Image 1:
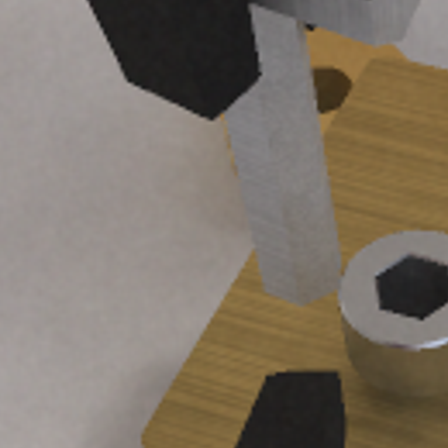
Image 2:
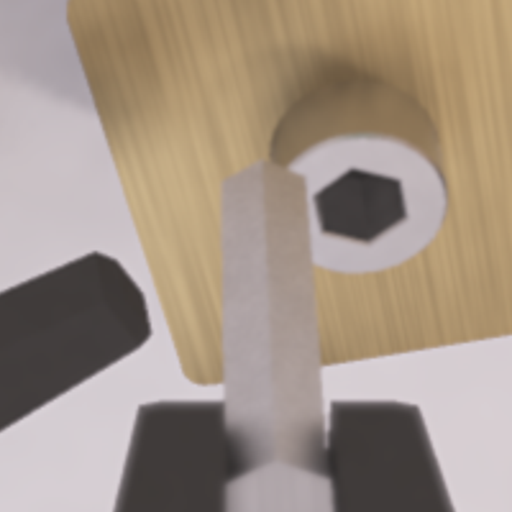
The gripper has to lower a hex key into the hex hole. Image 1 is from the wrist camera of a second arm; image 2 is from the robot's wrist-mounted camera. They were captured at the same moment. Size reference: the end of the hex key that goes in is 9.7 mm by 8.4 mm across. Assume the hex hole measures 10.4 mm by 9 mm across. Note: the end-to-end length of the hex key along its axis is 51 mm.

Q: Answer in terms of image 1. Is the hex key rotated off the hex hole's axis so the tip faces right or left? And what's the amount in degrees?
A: 0.0 degrees
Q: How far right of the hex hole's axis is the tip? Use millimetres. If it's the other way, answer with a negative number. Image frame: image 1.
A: -13
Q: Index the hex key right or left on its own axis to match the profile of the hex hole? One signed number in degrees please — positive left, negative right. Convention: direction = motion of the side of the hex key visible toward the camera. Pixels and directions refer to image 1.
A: -8.3
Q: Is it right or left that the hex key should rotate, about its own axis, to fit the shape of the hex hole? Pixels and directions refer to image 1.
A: right
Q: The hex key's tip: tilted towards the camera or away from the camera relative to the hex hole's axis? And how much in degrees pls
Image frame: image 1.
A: 0.0 degrees
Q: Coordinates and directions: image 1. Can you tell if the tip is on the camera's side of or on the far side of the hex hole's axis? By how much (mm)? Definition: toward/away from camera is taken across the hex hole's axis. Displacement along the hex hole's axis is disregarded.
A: 3 mm to the camera's side
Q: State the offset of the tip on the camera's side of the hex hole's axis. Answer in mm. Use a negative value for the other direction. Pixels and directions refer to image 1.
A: 3
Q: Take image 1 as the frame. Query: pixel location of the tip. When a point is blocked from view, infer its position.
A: (303, 276)
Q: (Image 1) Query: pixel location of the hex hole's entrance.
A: (415, 285)
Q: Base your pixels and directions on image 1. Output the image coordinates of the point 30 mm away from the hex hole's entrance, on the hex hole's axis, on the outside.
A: (398, 104)
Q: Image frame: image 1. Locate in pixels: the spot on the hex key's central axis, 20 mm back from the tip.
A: (279, 153)
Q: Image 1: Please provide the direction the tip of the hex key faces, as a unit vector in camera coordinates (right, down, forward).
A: [-0.02, 0.64, 0.77]
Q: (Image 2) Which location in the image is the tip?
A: (264, 194)
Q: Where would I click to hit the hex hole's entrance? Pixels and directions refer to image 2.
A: (360, 207)
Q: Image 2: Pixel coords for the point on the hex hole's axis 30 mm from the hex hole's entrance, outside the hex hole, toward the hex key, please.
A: (383, 403)
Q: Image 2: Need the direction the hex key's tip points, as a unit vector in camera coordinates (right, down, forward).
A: [0.00, -0.64, 0.77]
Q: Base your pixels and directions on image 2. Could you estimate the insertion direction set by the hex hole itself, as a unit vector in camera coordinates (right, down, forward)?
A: [0.00, -0.64, 0.77]
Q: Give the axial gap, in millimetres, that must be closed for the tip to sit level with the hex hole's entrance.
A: 8 mm
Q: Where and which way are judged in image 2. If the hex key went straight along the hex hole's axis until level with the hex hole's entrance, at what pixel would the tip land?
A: (262, 149)
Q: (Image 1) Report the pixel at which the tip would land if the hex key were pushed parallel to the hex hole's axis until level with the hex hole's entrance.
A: (311, 318)
